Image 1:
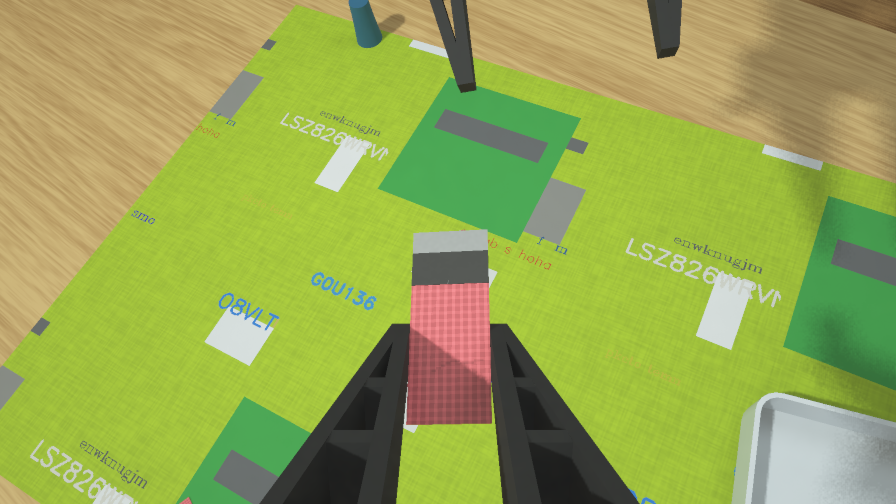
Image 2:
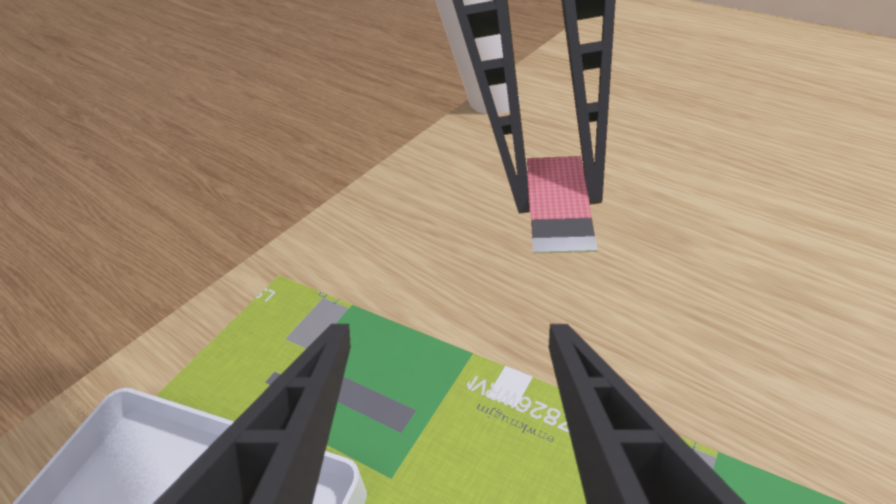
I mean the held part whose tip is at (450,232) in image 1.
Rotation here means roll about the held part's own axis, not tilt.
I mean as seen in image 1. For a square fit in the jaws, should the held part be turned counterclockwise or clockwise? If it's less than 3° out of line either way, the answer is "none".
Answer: clockwise

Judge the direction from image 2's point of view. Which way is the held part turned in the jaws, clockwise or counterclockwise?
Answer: clockwise

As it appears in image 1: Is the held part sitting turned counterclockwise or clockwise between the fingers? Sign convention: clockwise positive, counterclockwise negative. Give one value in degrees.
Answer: -6.6
